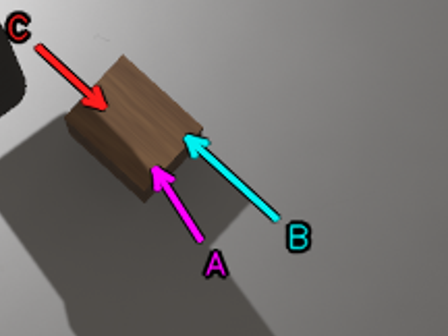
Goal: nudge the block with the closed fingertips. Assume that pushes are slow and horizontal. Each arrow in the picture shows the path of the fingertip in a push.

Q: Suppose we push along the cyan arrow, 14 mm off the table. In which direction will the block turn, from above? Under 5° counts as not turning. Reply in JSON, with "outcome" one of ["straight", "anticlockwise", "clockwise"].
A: {"outcome": "anticlockwise"}
